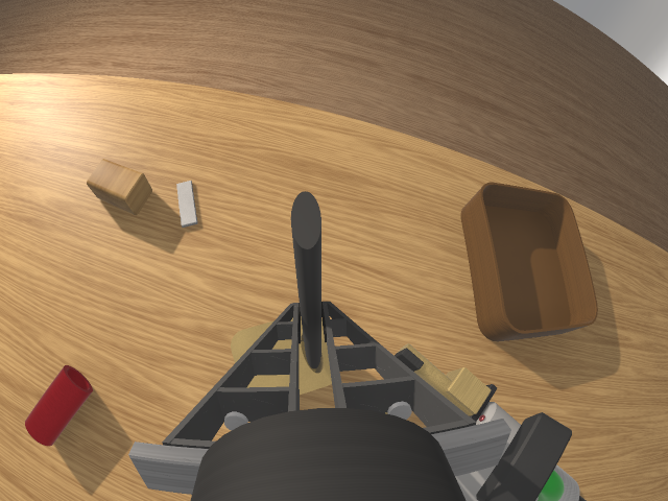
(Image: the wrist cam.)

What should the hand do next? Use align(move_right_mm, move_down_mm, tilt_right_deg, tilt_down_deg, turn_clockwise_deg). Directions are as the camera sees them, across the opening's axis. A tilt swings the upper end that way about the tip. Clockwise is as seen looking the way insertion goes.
align(-0.1, 1.4, 6, 15, -15)
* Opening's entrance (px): (312, 352)
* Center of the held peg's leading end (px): (313, 348)
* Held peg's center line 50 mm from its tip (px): (310, 311)
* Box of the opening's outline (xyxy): [300, 331, 323, 373]
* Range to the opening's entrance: 22.2 cm
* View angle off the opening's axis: 7.3 degrees
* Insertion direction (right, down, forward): [-0.14, 0.38, 0.91]
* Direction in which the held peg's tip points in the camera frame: [-0.03, 0.62, 0.78]
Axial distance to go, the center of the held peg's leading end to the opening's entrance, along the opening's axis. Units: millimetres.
Unclear when looking along the axis: about 0 to 14 mm. A look from the side would settle it.
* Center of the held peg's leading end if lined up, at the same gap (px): (313, 351)
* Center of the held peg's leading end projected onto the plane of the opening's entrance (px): (312, 350)
